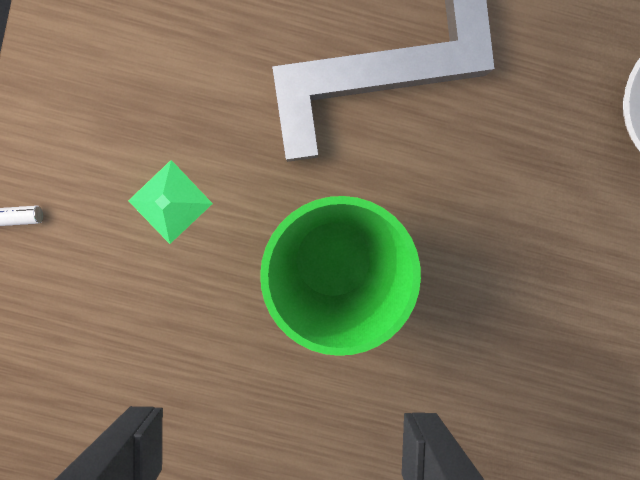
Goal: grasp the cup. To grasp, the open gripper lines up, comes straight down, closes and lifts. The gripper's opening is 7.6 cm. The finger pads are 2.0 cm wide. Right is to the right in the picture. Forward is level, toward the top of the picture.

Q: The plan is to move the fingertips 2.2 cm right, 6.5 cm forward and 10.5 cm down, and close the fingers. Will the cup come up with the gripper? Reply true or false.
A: true
